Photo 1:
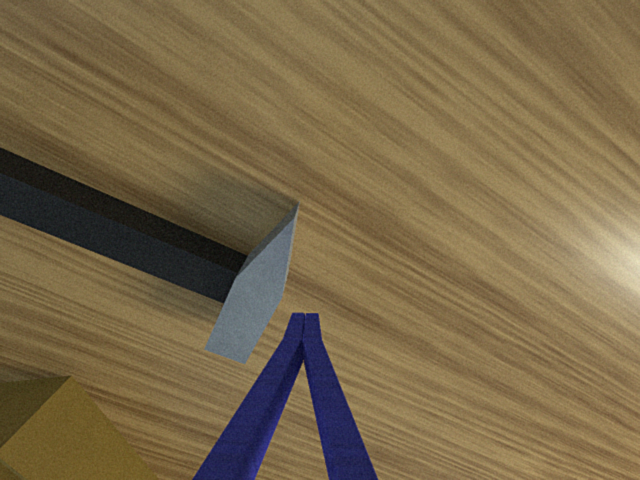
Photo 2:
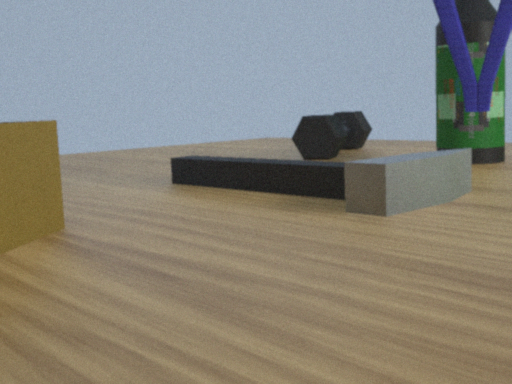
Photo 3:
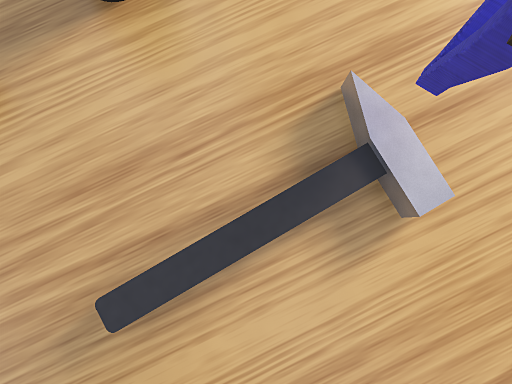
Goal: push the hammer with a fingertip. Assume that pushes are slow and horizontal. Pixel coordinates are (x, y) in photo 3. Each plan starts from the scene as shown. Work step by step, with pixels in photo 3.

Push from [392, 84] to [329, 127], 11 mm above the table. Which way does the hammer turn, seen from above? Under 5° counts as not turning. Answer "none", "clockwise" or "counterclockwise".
Center of mass: [376, 163]
Looking along the push, its line passes 42 mm right of the center of mass.
Pushing on the right turns it counterclockwise.
Answer: counterclockwise

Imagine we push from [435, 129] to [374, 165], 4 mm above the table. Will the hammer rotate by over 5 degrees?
Center of mass: [376, 163]
The line of the push goes through the center of mass.
That leaves almost no lever to turn it.
Answer: No
